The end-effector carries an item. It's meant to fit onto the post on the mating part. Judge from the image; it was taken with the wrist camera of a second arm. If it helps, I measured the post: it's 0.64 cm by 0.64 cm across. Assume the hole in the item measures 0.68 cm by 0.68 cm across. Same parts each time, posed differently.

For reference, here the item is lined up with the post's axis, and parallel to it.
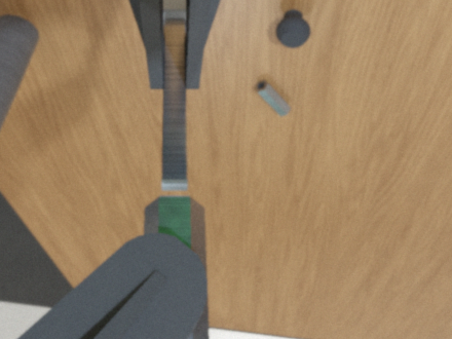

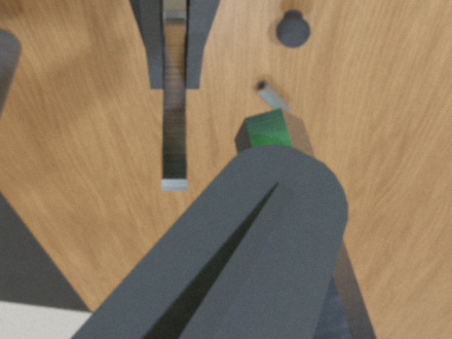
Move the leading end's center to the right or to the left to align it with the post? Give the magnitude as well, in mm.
Left, 21 mm
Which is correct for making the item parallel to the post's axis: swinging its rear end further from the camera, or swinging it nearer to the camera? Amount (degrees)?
Further, 3°
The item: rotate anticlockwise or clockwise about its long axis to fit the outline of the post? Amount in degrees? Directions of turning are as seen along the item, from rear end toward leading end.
Clockwise, 17°

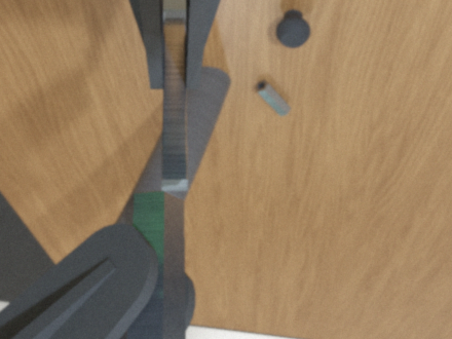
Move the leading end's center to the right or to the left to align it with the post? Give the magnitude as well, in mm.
Right, 5 mm
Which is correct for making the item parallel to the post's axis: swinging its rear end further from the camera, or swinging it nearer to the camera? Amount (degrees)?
0°
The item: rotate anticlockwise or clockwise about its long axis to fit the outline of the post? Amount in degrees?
Clockwise, 10°

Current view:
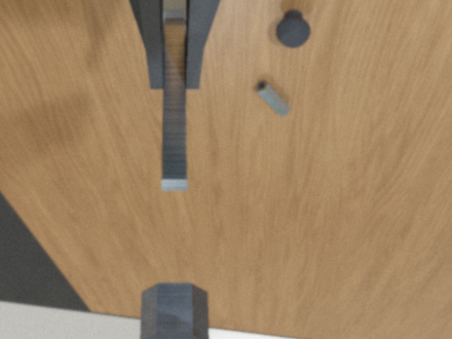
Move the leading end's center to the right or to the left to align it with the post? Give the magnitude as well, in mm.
0 mm
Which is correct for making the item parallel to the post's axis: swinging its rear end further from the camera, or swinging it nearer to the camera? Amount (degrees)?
0°
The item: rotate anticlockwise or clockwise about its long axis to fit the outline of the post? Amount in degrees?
0°

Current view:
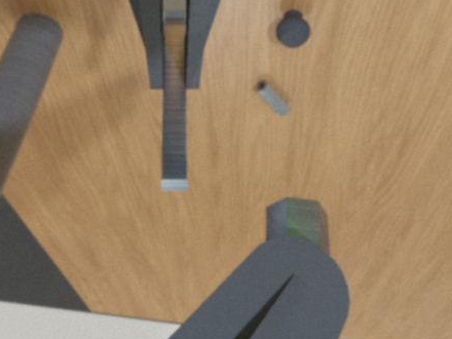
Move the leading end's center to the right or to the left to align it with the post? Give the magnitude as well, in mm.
Left, 29 mm
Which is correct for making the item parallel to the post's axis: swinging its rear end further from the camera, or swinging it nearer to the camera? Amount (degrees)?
Further, 3°
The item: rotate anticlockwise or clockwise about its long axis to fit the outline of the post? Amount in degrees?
Anticlockwise, 2°

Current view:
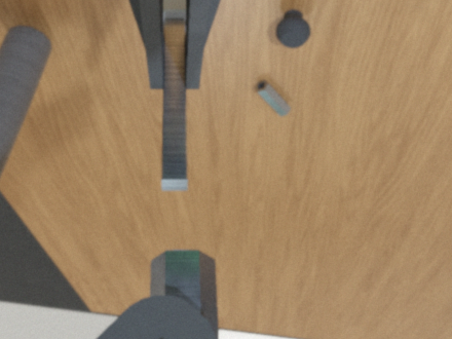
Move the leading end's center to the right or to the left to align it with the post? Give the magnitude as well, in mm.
Left, 2 mm
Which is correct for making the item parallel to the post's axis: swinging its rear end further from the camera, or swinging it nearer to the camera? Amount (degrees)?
0°
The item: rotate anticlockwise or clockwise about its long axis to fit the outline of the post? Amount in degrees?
Clockwise, 2°

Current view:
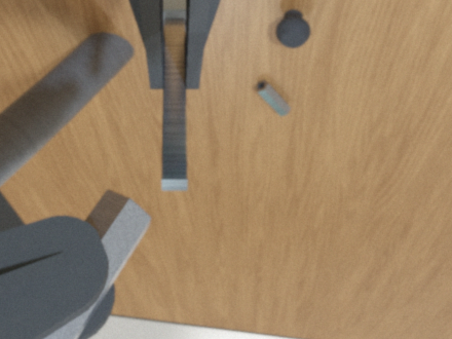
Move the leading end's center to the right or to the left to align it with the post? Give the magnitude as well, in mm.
Right, 11 mm
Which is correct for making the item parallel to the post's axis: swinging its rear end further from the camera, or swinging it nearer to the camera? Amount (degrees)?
Nearer, 3°
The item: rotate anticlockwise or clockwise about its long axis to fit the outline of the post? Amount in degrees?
Clockwise, 22°

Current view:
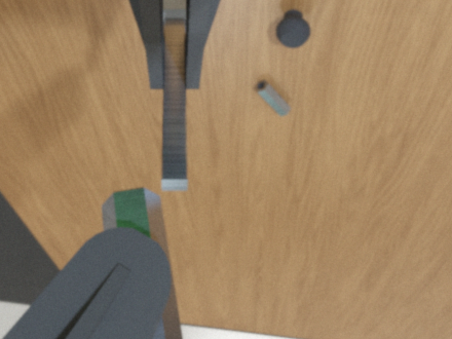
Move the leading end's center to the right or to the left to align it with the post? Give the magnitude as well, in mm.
Right, 11 mm
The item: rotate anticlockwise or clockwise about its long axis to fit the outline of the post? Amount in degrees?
Clockwise, 1°
